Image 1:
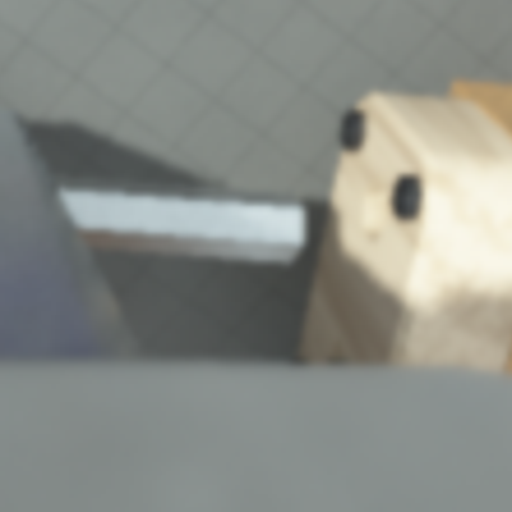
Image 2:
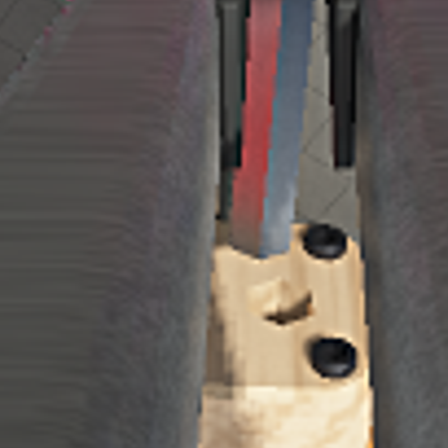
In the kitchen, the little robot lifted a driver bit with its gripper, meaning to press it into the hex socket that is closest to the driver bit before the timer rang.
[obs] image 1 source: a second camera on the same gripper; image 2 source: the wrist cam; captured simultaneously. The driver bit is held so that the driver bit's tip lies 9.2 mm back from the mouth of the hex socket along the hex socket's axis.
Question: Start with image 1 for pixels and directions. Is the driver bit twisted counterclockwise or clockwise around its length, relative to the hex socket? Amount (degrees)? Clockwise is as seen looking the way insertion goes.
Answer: clockwise, 1 degree
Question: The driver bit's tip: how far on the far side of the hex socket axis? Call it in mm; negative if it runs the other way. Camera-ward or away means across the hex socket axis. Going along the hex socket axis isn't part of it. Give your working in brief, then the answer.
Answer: Image 1: tip at [296, 228], hex socket at [375, 208]
Image 2: tip at [259, 241], hex socket at [280, 301]
Let g be the gap along the axis, d the offset away from image 1's camera, and s the offset downward in image 1
s ≈ 3.2 mm
In image 1 it looks 9.0 mm out along the axis: 0.94 g + 0.34 d = 9.0
In image 2 it looks -3.3 mm across the axis (right is positive): -0.47 d - 0.88 s = -3.3
Solving: g = 9.2 mm, d = 1.0 mm
=> +1.0
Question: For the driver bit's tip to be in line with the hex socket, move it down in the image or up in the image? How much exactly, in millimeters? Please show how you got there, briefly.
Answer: Tip at [296, 228], hex socket at [375, 208]
Gap along the axis ≈ 9.2 mm
Pushed straight in, it lands at [370, 234]
Its miss has a component of 26.3 px down in the image
Scale that way ≈ 8.11 px/mm
Offset = 26.3 / 8.11 = 3.2 mm
=> up, 3.2 mm
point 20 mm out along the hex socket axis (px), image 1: [213, 195]
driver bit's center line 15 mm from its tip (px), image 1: [175, 219]
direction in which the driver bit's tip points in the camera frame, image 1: [1.00, 0.08, 0.05]
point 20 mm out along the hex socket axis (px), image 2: [294, 165]
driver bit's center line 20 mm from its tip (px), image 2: [272, 99]
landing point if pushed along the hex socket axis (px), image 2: [253, 302]
